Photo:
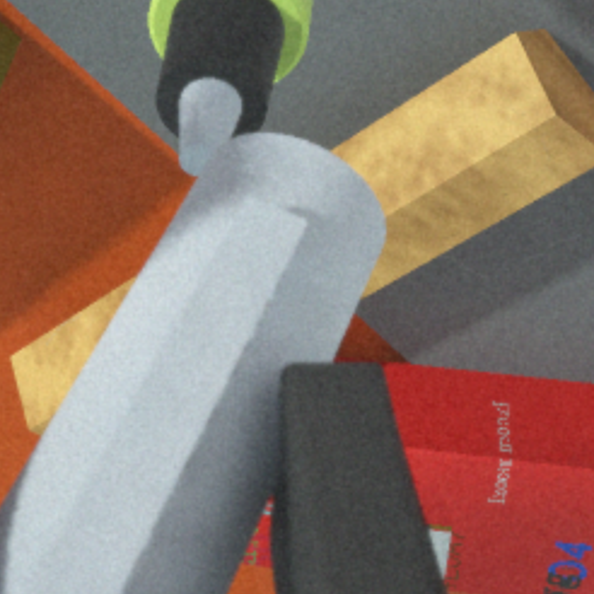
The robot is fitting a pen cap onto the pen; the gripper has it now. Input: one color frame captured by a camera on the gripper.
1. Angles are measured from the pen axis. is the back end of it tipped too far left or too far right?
left
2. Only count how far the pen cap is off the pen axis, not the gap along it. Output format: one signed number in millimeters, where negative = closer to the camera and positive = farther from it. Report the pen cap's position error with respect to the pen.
-7.3
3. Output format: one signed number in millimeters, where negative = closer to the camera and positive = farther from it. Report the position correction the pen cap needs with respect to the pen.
7.3
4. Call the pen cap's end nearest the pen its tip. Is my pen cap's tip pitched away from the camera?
No.
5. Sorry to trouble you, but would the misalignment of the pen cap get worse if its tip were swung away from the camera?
No
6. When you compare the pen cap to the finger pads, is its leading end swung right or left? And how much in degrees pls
Right, 25°
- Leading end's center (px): (294, 205)
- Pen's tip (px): (198, 161)
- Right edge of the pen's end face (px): (218, 164)
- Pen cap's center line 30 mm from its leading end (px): (124, 529)
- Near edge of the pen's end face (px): (200, 145)
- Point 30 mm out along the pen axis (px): (142, 422)
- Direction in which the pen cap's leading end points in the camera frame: [0.43, -0.60, 0.68]
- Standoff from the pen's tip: 12.7 mm
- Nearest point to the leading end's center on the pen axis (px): (177, 257)
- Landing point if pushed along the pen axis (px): (305, 109)
